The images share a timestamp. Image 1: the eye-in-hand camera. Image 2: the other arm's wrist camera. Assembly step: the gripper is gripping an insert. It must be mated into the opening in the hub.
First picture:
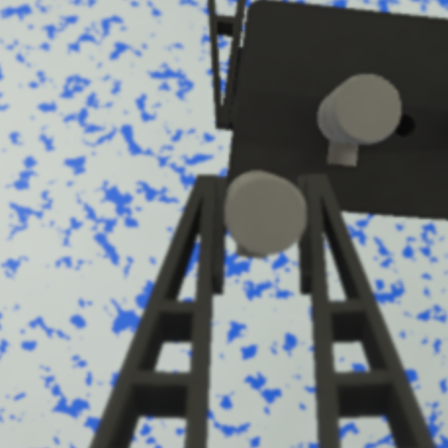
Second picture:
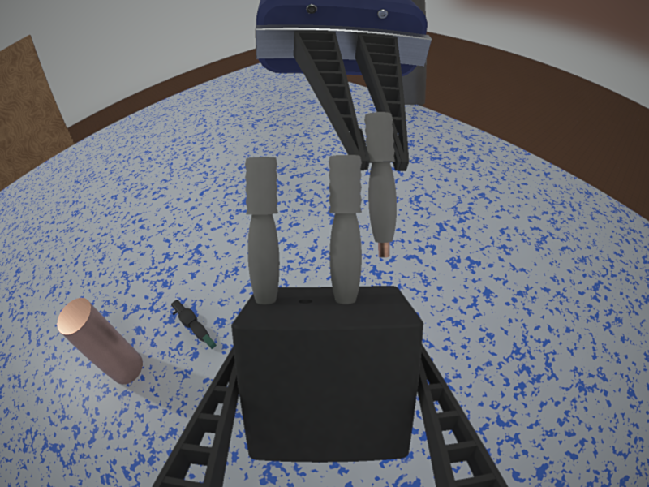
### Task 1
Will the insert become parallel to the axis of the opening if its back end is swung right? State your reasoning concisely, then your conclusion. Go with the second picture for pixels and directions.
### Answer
Tip at (384, 256)
30 mm back along its center line: (380, 160)
If it were straight, that would be at (384, 160)
The difference has a component of 3.7 px left
At about 3.23 px/mm, that's 3.7 / 3.23 = 1.1 mm
Its back end leans asin(1.1 / 30) = 2° that way, so its tip points right
Answer: Yes
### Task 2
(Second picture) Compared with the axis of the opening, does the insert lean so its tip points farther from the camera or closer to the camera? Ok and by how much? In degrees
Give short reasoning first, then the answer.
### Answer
If it were straight, the insert would be seen about 79° from end-on
It's seen about 78° from end-on
Its back end leans 79 - 78 = 1° closer to the camera, so its tip points farther from the camera
Answer: Farther, 1°
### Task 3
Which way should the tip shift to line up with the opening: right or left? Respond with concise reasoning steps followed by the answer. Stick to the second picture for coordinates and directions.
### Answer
Tip at (384, 256), opening at (305, 301)
Gap along the axis ≈ 9.7 mm
Pushed straight in, it lands at (383, 286)
Its miss has a component of 77.9 px right
Scale that way ≈ 3.35 px/mm
Offset = 77.9 / 3.35 = 23.3 mm
Answer: Left
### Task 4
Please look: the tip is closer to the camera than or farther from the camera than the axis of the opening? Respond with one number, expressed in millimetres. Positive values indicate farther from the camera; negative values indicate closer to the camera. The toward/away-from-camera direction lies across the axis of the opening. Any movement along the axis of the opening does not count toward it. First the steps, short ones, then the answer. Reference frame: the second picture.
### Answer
Tip at (384, 256), opening at (305, 301)
Gap along the axis ≈ 9.7 mm
Pushed straight in, it lands at (383, 286)
Its miss has a component of 14.9 px farther from the camera
Scale that way ≈ 0.96 px/mm
Offset = 14.9 / 0.96 = 15.5 mm
Answer: 15.5
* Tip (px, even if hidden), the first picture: (253, 196)
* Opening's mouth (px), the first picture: (404, 125)
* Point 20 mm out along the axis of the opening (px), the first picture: (426, 121)
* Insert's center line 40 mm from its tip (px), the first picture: (264, 213)
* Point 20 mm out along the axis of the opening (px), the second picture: (303, 229)
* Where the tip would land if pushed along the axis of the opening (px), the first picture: (253, 193)
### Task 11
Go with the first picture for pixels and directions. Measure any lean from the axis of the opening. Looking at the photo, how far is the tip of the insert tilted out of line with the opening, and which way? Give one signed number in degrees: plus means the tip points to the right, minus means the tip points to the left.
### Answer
-2°
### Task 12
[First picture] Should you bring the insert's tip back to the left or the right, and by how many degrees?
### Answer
The right, 2°
